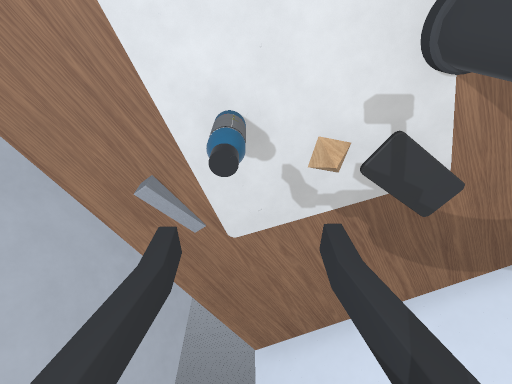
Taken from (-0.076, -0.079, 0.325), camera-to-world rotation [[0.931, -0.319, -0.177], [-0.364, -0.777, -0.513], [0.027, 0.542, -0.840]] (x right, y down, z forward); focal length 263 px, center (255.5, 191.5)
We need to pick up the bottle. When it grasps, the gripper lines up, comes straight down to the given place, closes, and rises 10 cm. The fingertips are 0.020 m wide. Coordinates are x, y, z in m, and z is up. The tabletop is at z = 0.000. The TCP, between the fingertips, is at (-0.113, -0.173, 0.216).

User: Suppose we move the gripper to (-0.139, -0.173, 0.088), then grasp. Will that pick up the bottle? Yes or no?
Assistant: Yes

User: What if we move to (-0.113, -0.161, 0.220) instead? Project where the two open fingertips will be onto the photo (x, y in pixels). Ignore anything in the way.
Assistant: (165, 228) and (317, 225)

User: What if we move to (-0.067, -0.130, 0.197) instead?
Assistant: (224, 128) and (379, 127)
